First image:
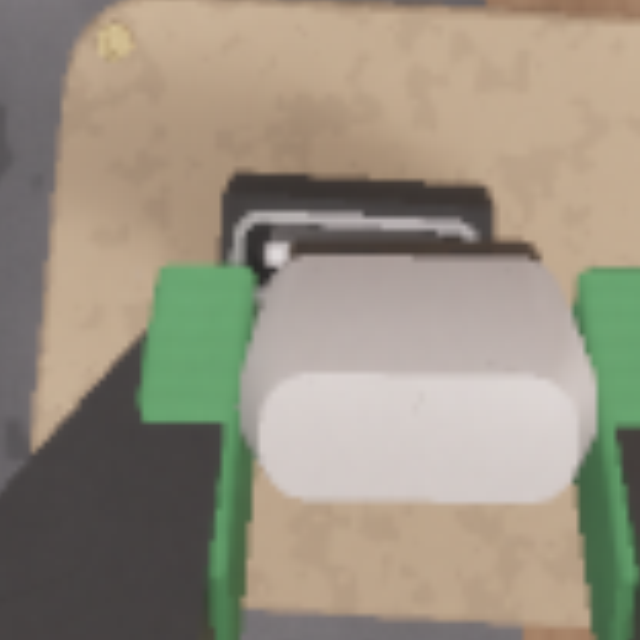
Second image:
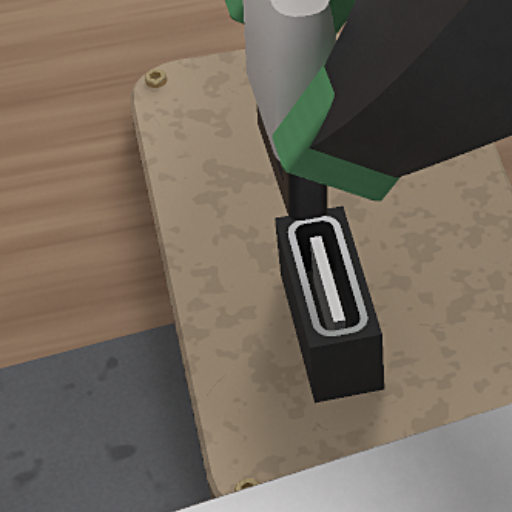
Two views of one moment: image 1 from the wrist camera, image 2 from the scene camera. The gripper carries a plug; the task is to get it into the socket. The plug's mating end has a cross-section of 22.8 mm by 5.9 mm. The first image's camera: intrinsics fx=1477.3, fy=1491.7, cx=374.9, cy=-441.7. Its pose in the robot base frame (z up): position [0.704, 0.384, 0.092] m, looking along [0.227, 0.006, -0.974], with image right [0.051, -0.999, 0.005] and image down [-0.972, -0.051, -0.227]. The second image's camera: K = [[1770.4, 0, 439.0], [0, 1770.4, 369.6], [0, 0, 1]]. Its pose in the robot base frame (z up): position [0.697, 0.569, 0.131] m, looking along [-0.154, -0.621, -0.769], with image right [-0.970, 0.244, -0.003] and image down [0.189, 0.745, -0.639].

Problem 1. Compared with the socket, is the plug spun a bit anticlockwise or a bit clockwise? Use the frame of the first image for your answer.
anticlockwise
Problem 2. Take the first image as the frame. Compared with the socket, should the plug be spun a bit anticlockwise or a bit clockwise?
clockwise
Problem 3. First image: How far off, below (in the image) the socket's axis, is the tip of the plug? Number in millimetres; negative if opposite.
-3.0
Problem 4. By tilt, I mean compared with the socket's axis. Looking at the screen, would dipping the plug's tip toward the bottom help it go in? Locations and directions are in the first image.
Yes
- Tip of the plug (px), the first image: (413, 273)
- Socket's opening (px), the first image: (356, 260)
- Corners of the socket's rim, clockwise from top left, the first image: (245, 220), (471, 233), (469, 300), (240, 287)
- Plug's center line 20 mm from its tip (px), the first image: (415, 350)
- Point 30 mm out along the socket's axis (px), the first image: (354, 346)
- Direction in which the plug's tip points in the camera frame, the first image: [0.01, 0.18, 0.98]
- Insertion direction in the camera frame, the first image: [-0.01, 0.23, 0.97]
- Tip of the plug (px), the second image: (291, 166)
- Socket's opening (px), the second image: (326, 274)
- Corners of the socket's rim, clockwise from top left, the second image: (292, 226), (331, 219), (362, 325), (322, 333)
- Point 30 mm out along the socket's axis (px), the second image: (316, 130)
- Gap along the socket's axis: 19.0 mm
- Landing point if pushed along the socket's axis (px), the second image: (300, 255)
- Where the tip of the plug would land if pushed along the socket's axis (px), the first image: (407, 228)
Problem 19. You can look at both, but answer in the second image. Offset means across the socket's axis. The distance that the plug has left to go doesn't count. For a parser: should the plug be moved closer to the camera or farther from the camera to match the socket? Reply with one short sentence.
It should be moved closer to the camera.
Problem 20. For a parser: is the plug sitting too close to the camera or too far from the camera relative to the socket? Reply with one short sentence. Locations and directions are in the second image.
It is too far from the camera.
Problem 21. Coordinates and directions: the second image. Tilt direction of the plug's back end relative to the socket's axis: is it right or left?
Right
